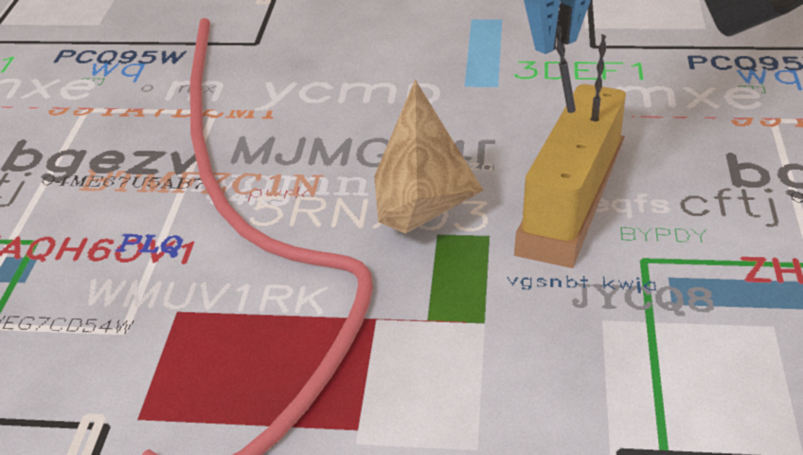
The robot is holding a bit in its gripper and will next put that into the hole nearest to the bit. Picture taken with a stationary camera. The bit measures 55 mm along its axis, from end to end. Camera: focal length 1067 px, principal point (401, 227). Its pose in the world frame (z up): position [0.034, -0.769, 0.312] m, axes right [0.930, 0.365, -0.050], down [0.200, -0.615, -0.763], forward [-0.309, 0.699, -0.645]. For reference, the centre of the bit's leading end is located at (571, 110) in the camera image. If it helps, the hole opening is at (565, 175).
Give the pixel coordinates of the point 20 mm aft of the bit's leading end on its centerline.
(564, 72)
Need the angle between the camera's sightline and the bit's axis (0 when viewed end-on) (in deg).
50
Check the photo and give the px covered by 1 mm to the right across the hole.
2.4
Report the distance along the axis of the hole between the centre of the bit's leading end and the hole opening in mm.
30.3 mm
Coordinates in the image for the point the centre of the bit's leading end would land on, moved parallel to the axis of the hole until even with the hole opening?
(565, 175)
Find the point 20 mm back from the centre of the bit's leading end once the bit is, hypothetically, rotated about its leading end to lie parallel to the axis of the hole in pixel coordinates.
(575, 65)
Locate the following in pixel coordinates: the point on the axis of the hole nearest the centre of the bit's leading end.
(571, 110)
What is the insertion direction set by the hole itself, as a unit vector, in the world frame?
[0.00, -0.12, -0.99]
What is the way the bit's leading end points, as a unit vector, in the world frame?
[0.15, 0.15, -0.98]
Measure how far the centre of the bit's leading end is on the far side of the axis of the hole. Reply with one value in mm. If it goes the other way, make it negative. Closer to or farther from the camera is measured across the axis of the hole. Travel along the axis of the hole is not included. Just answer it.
0.0
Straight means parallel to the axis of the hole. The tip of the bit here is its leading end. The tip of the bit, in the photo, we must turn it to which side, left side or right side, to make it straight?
left
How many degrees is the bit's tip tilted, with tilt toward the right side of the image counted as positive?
12°
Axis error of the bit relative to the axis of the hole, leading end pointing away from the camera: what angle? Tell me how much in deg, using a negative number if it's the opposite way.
14
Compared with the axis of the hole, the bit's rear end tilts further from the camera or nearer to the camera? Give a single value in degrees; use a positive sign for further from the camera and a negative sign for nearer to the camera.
-14
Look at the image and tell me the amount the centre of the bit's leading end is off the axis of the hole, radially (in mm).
0.1
